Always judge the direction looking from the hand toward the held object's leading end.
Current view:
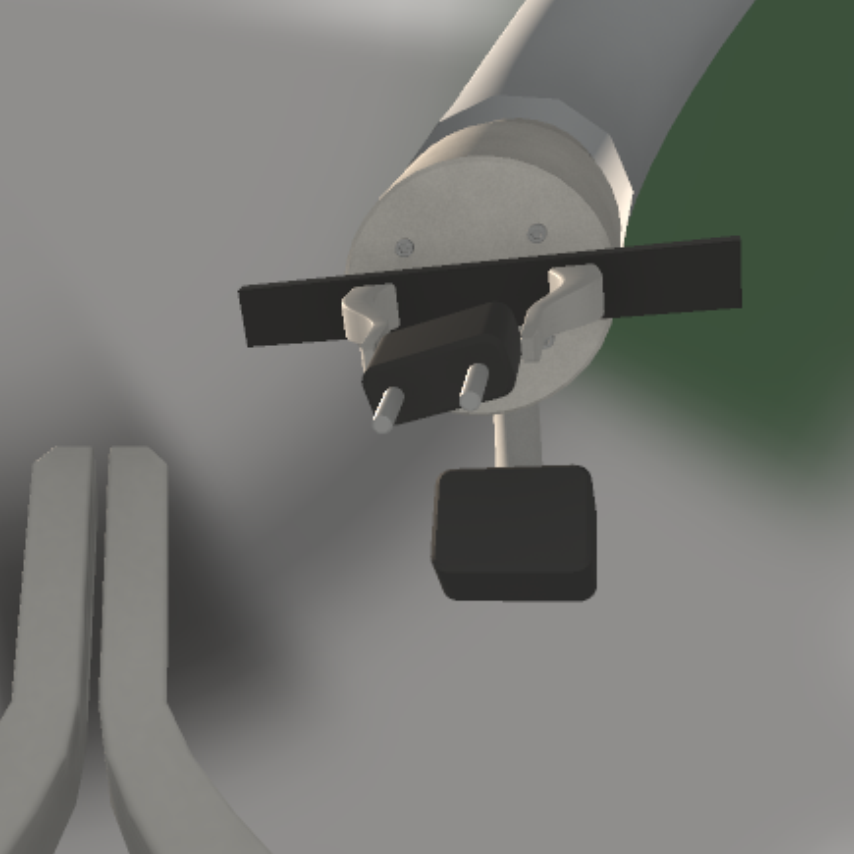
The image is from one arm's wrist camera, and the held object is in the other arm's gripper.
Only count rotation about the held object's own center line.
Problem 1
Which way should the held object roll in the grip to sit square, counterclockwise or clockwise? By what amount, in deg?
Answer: counterclockwise, 12.8°
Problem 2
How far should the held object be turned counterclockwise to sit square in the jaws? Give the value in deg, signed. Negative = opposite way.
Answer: 12.8
